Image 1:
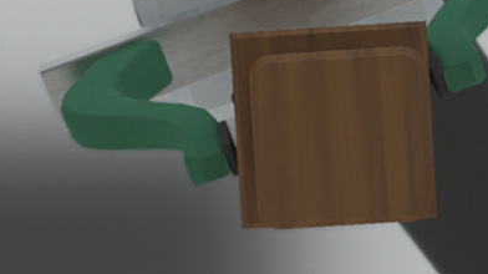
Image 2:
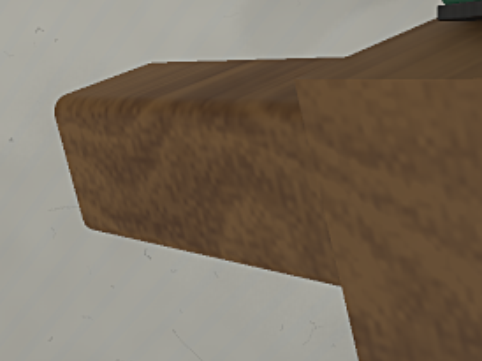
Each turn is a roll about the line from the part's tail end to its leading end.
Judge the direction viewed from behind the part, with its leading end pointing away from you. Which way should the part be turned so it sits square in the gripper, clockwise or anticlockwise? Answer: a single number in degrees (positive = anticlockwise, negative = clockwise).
-17

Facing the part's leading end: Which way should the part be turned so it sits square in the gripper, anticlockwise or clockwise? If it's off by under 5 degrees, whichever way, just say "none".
anticlockwise

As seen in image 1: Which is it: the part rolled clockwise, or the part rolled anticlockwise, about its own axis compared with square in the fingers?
clockwise

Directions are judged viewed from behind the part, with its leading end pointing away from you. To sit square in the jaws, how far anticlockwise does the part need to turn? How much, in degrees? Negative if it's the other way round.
-17
